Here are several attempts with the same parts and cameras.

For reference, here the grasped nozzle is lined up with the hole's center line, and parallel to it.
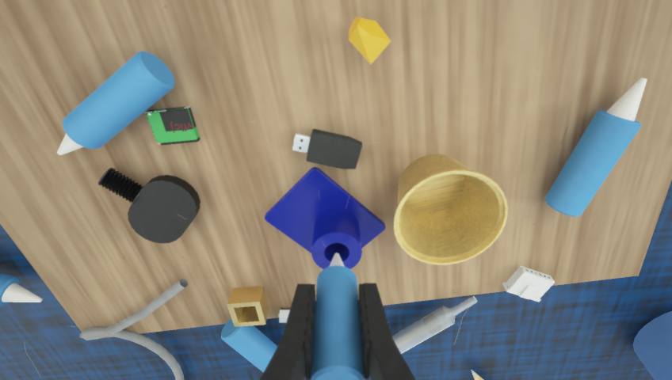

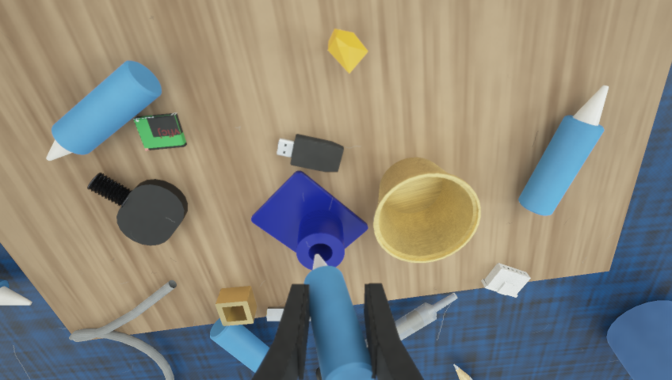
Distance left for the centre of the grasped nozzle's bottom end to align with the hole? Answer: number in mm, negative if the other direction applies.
-1.6
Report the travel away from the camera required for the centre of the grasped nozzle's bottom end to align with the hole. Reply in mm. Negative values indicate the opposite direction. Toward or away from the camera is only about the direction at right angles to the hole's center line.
4.2

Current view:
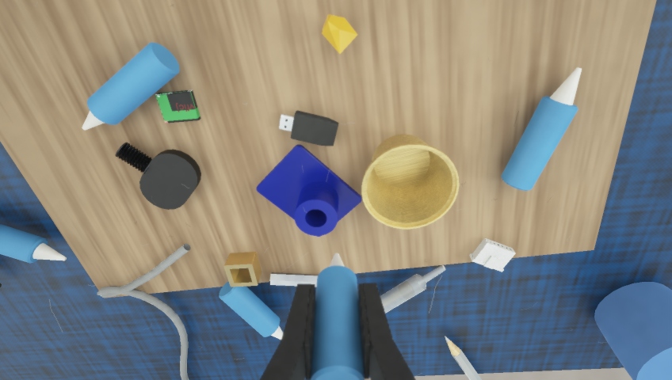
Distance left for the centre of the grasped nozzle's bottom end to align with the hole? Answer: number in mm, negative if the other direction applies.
12.0
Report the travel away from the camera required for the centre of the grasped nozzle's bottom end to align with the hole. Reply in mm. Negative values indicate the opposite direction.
1.9

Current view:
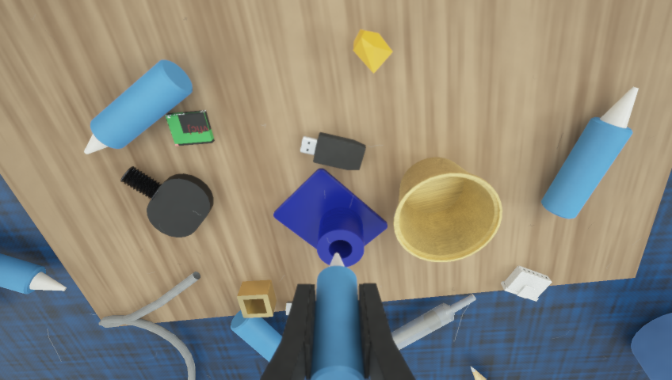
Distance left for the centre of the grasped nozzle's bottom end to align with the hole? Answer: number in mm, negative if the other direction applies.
-1.7
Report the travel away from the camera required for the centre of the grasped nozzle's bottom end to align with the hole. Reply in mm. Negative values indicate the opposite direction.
4.7

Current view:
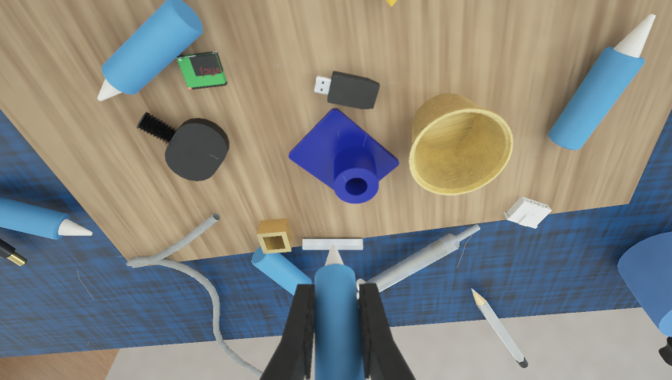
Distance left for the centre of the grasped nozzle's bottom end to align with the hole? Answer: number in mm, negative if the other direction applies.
-12.2
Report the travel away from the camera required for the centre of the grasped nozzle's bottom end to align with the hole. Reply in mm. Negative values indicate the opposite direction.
-6.8

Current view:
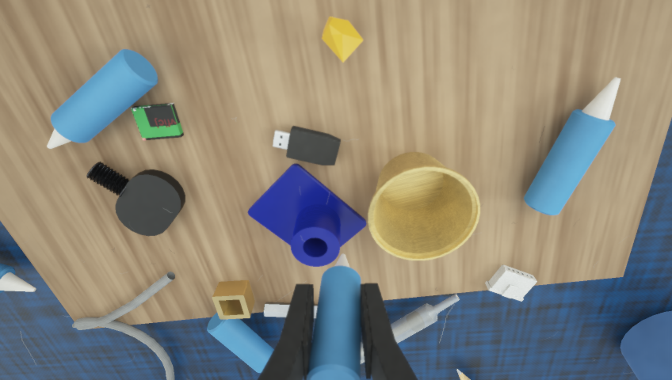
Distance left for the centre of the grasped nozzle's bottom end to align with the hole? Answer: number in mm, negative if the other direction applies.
13.2

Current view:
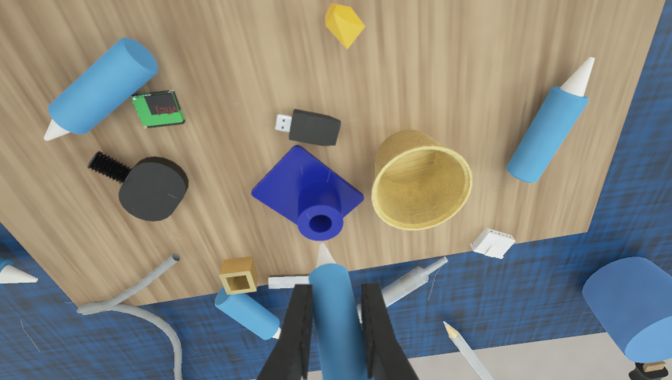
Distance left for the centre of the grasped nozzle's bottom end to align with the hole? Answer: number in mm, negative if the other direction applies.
0.2
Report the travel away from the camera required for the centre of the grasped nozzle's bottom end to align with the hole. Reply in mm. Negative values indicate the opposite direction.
5.0

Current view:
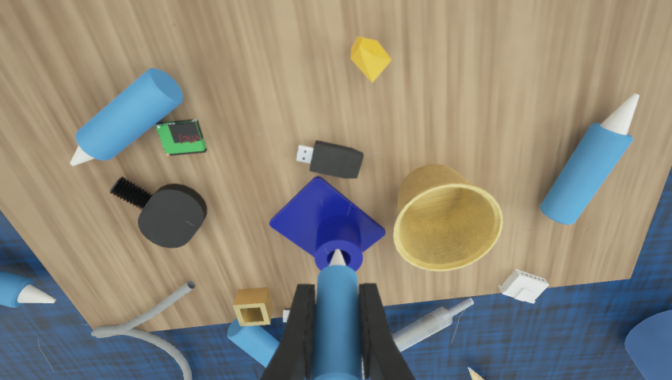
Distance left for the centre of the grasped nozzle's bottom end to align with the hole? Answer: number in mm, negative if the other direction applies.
-0.5
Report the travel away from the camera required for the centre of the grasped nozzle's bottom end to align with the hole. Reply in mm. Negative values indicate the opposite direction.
9.4
